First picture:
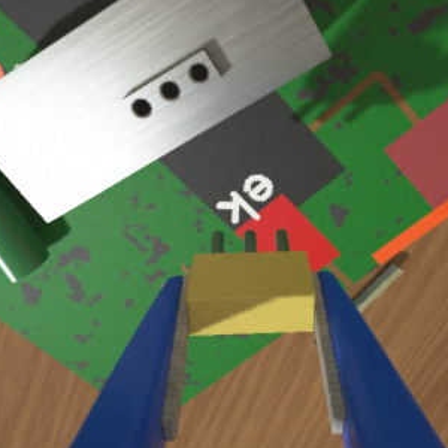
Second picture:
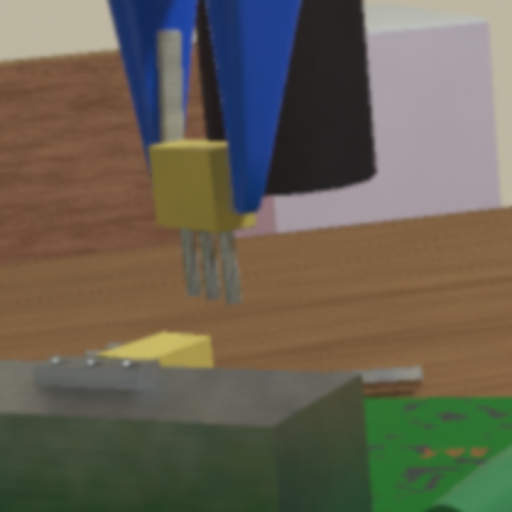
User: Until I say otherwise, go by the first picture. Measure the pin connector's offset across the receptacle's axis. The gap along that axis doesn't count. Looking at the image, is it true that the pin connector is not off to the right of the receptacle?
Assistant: No
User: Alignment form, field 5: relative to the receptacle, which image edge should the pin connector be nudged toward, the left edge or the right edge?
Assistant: Left edge
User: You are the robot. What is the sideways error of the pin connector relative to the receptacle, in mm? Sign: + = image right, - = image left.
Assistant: +26.1 mm
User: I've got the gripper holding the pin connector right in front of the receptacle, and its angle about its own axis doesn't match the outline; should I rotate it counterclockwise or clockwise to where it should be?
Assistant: Rotate it 30.1° counterclockwise.
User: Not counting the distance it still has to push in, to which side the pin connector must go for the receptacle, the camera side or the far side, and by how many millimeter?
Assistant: To the camera side, 31.2 mm.
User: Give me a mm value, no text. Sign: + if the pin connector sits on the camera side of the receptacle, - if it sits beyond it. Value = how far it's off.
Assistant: -31.2
